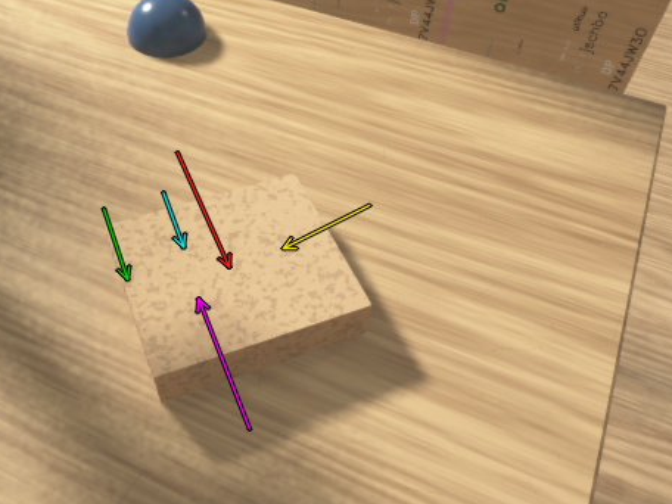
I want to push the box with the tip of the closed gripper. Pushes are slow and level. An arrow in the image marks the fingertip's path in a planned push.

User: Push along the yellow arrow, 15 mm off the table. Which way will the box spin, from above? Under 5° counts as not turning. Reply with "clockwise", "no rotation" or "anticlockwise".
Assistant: no rotation
